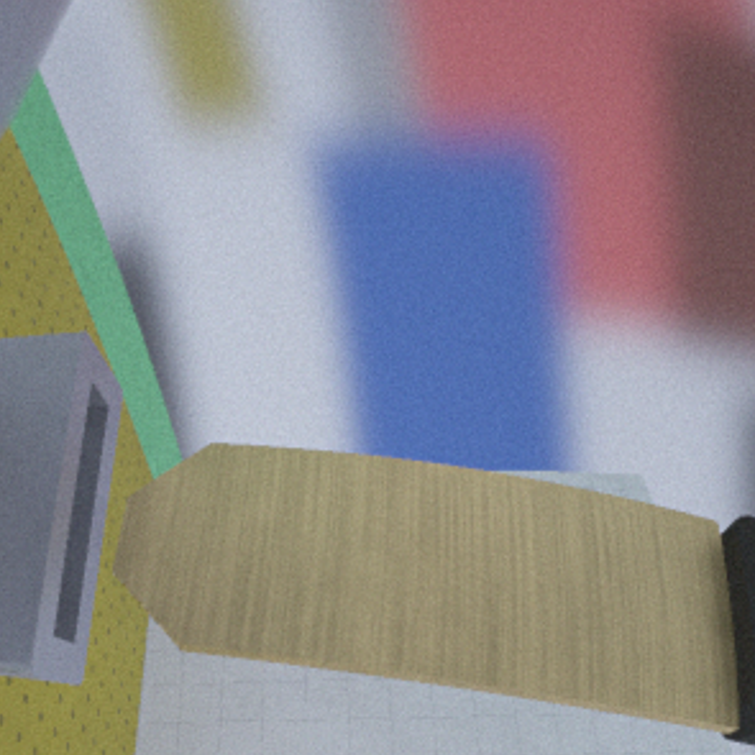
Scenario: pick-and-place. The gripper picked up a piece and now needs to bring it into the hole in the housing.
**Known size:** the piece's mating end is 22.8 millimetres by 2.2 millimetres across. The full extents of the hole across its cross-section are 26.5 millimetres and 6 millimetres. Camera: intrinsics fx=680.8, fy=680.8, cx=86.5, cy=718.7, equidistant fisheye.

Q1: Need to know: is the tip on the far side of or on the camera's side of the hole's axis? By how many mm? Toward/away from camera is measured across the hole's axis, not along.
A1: far side, 2.7 mm

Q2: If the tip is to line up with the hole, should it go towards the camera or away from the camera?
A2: towards

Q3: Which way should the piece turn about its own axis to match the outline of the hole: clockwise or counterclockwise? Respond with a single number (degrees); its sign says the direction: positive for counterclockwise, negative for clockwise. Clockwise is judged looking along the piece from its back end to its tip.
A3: 12
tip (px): (121, 535)
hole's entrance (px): (83, 510)
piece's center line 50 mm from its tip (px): (606, 596)
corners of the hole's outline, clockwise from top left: (91, 380), (109, 405), (74, 644), (53, 636)
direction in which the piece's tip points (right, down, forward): [-0.94, -0.14, 0.32]
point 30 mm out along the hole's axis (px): (391, 535)
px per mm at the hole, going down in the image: 9.9
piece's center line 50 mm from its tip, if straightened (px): (606, 596)
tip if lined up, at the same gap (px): (114, 511)
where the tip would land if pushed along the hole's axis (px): (91, 533)
